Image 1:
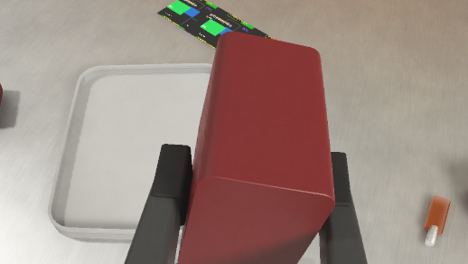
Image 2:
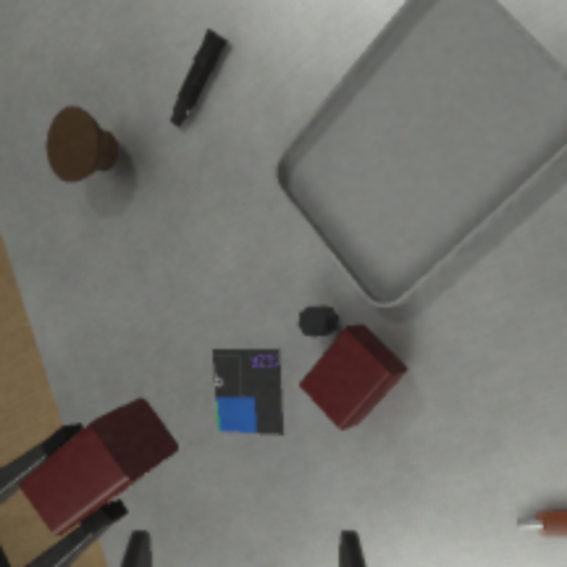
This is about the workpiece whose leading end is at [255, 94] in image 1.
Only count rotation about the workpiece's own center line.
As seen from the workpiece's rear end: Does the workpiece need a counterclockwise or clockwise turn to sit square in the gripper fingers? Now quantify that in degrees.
counterclockwise, 11.4°
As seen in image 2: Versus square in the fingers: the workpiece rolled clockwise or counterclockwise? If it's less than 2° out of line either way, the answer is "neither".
counterclockwise
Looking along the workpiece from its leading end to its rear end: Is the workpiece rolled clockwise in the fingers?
no
